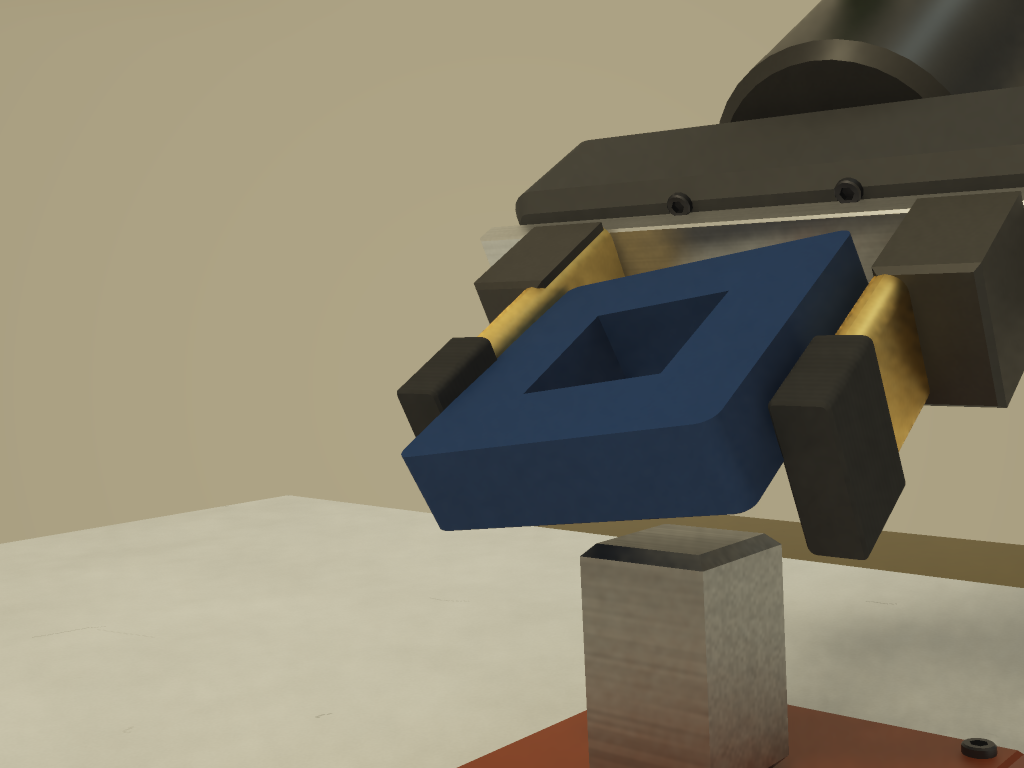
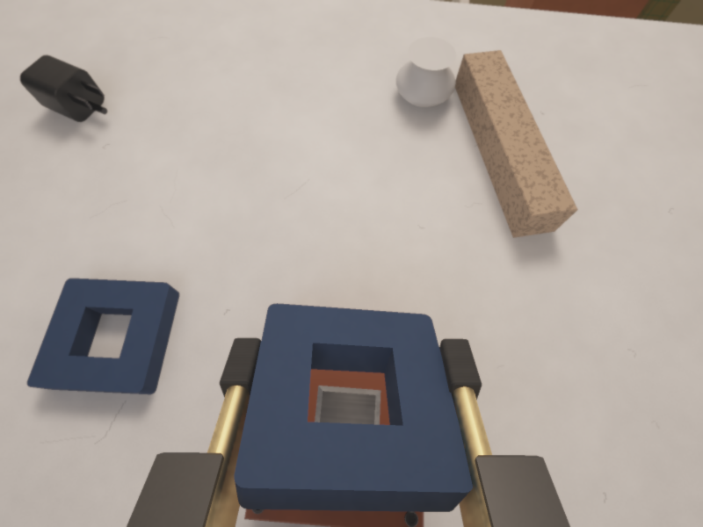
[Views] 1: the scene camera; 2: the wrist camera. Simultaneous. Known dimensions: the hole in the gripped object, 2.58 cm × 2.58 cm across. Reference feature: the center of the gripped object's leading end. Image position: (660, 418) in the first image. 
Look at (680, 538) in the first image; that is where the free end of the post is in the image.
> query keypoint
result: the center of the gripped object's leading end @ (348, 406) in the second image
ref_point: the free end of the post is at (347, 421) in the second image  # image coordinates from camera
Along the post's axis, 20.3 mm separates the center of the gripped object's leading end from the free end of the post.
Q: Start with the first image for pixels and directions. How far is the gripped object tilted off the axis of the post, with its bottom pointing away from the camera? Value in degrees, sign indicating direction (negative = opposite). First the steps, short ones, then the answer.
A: If it were straight, the gripped object would be seen about 85° from end-on
It's seen about 66° from end-on
Its tail end leans 85 - 66 = 19° closer to the camera, so its bottom points farther from the camera
=> 19

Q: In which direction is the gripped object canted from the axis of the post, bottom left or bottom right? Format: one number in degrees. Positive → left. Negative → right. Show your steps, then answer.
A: Bottom at (660, 418)
10 mm back along its center line: (636, 365)
If it were straight, that would be at (657, 356)
The difference has a component of 20.9 px left
At about 6.29 px/mm, that's 20.9 / 6.29 = 3.3 mm
Its tail end leans asin(3.3 / 10) = 19° that way, so its bottom points right
=> -19

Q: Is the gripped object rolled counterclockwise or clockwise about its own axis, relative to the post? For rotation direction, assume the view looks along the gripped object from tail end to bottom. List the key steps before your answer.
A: Across its bottom, its midline runs from (523, 435) to (825, 398)
Matched to the post, that would run from (529, 429) to (820, 405)
So it's rolled about 4° counterclockwise
=> Counterclockwise

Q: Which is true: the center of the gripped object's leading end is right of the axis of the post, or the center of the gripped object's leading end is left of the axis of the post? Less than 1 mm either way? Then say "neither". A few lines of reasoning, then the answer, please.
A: Bottom at (660, 418), post at (680, 538)
Gap along the axis ≈ 20.3 mm
Pushed straight on, it lands at (665, 542)
Its miss has a component of 15.4 px left
Scale that way ≈ 6.15 px/mm
Offset = 15.4 / 6.15 = 2.5 mm
=> Left

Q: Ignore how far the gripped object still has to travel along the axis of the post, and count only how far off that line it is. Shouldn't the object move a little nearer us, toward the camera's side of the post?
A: No

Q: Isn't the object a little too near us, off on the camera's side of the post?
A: Yes
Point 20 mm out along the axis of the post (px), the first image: (675, 417)
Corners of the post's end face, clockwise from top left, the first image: (596, 543), (665, 523), (764, 533), (698, 555)
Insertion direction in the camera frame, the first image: [0.05, 1.00, 0.06]
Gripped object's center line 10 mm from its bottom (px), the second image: (352, 389)
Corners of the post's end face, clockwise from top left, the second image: (322, 390), (375, 395), (373, 454), (316, 450)
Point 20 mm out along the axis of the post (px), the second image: (347, 421)
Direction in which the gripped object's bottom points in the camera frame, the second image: [-0.13, 0.76, 0.63]
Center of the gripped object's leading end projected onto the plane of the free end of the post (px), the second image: (348, 408)

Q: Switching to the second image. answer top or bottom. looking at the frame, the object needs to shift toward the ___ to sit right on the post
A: bottom

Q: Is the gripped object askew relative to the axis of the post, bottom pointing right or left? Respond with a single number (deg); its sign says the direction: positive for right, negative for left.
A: -7

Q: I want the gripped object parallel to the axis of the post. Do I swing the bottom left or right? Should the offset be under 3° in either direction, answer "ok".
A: Right
